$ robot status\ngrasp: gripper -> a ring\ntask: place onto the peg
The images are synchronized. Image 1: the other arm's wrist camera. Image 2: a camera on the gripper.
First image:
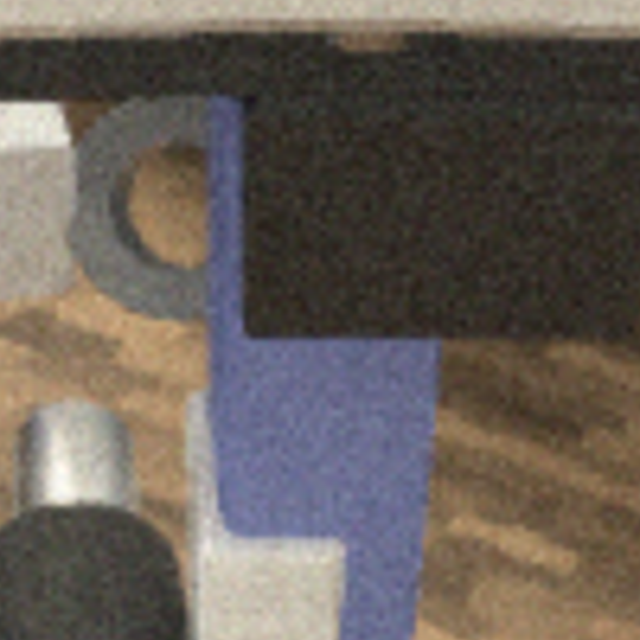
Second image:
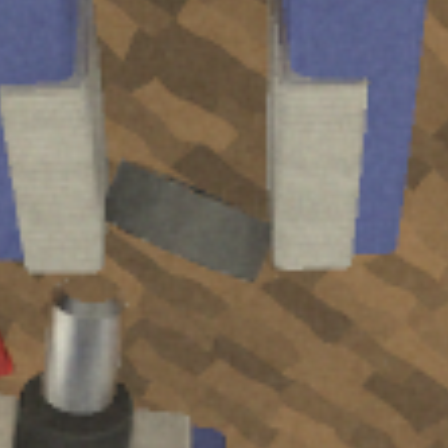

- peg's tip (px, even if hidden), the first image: (73, 441)
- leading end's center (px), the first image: (173, 207)
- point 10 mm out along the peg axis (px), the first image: (71, 378)
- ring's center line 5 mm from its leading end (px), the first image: (186, 205)
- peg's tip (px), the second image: (90, 287)
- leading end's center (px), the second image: (177, 247)
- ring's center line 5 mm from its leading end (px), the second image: (193, 209)
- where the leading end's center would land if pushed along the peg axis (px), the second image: (160, 356)
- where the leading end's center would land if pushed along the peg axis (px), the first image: (185, 302)
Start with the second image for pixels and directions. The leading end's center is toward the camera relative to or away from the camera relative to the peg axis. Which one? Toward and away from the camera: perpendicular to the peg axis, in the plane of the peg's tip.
toward
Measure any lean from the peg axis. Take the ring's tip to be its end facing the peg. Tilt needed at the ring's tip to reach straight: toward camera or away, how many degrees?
Away, 27°
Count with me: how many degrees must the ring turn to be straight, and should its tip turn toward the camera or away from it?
27 degrees, away from the camera.
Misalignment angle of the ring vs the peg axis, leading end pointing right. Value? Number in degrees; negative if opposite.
-15
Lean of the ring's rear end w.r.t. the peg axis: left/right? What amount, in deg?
right, 15°
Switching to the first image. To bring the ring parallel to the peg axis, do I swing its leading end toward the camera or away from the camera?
away
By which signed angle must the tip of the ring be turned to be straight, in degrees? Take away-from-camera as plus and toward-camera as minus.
+27°
